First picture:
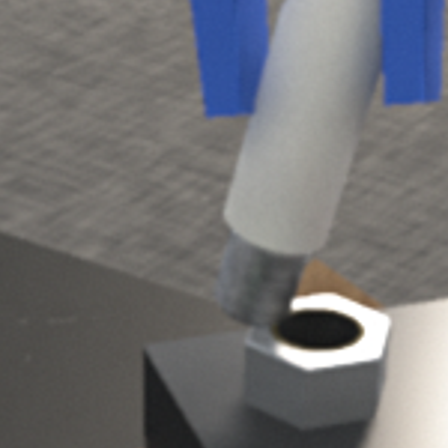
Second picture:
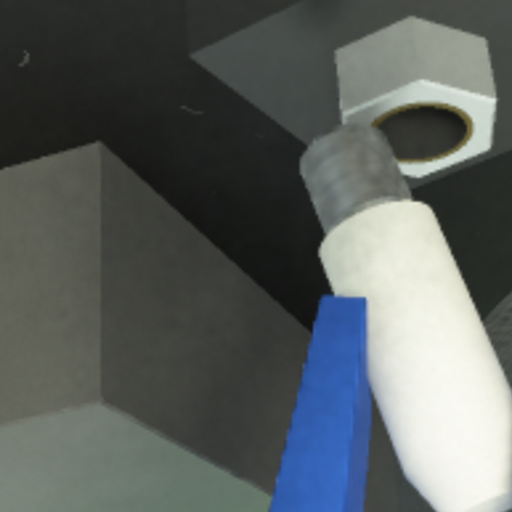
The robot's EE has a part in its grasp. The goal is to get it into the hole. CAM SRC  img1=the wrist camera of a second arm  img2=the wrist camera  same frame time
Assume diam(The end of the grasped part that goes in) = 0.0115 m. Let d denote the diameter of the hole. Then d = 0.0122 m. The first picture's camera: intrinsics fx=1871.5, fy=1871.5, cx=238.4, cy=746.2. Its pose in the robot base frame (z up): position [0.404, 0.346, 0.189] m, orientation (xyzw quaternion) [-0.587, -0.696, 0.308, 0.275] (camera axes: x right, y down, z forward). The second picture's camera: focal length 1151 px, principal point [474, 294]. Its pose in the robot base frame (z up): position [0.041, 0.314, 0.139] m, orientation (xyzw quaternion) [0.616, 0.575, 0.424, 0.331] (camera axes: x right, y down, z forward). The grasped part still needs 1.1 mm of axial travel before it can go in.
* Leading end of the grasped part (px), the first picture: [249, 310]
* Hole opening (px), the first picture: [318, 329]
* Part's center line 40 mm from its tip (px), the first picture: [329, 47]
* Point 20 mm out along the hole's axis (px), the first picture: [325, 197]
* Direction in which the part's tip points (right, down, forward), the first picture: [-0.25, 0.69, 0.68]
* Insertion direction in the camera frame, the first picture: [-0.02, 0.75, 0.66]
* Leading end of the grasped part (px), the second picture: [339, 143]
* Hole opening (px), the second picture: [419, 133]
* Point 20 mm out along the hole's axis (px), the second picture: [440, 273]
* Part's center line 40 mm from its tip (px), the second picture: [456, 428]
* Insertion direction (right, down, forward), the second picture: [-0.14, -0.90, 0.42]
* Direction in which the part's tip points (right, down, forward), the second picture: [-0.37, -0.85, 0.38]
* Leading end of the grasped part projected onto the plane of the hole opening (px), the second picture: [338, 135]
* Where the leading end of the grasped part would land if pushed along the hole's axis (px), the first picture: [249, 317]
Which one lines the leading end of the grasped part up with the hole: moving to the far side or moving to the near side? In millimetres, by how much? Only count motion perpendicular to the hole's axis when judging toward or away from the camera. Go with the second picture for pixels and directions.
Far side, 1.7 mm
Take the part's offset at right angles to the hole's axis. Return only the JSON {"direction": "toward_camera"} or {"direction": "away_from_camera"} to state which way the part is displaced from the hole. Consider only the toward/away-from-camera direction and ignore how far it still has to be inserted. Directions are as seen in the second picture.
{"direction": "toward_camera"}
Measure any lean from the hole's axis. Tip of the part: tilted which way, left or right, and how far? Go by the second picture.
14° to the left
